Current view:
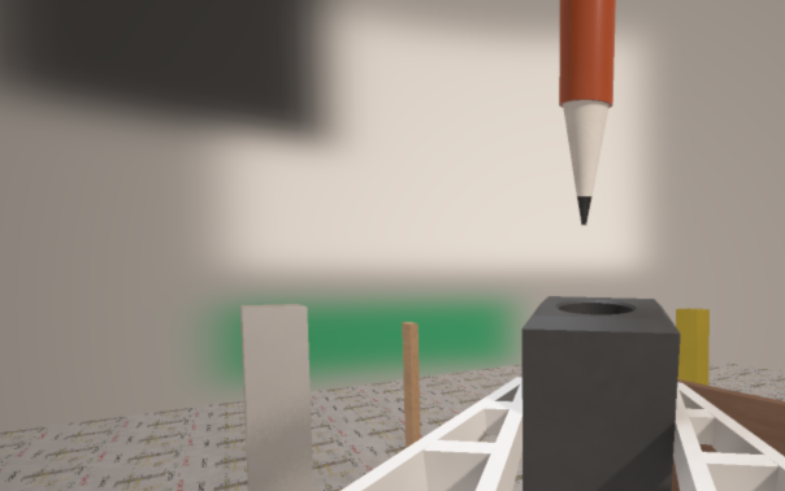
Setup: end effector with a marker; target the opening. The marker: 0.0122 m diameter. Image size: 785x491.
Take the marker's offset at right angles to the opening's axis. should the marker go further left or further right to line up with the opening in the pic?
further right
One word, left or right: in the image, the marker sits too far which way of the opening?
left
